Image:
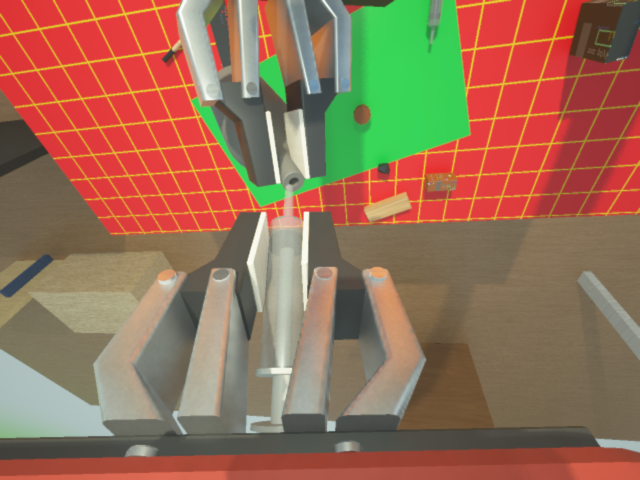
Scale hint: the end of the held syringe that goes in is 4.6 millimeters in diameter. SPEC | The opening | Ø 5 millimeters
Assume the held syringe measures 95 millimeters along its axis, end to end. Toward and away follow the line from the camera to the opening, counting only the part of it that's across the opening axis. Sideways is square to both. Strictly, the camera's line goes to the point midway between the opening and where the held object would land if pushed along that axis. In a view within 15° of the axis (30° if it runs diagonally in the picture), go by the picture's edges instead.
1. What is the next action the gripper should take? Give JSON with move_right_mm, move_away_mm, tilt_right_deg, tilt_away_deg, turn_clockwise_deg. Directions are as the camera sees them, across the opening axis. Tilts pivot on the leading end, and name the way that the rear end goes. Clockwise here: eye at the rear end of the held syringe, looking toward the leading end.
{"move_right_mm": 2.9, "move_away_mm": 0.1, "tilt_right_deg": 27, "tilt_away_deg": -9, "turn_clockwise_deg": 0}
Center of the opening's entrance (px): (293, 182)
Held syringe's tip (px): (289, 187)
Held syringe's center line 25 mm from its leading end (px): (287, 233)
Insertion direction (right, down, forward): [-0.40, -0.65, 0.65]
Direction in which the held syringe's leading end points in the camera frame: [-0.02, -0.89, 0.46]
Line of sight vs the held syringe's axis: 52 degrees
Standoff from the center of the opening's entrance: 1.5 mm
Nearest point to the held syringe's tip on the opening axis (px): (294, 183)
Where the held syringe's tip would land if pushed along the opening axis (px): (288, 185)
